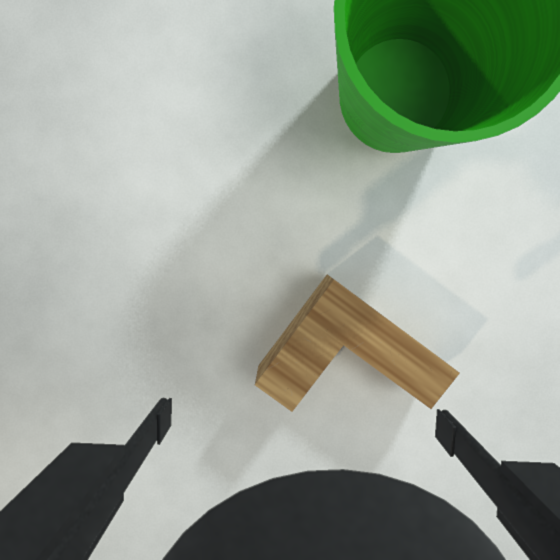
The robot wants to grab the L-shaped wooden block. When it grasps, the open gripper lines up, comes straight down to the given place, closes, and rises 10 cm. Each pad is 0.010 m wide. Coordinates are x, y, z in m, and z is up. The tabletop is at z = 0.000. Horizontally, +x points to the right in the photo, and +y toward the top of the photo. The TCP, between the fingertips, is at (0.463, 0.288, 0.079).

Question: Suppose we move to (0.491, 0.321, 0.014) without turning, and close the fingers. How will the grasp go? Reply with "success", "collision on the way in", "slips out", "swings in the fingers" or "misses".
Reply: slips out
